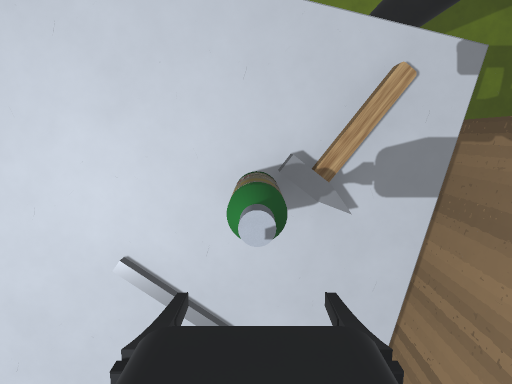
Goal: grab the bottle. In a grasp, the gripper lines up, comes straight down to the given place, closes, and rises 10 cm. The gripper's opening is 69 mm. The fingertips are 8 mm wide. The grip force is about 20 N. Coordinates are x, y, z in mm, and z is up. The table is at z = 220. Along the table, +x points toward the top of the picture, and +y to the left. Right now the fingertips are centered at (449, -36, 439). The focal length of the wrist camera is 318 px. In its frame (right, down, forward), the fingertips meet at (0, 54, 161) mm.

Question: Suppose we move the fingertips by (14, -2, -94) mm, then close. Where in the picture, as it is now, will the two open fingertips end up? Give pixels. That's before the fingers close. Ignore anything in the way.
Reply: (215, 222) and (303, 222)

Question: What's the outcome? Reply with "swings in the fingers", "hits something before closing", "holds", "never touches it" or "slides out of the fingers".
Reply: holds

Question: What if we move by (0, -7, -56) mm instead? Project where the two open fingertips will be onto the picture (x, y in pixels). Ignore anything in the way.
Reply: (215, 257) and (317, 257)

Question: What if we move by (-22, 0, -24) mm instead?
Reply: (198, 312) and (314, 312)
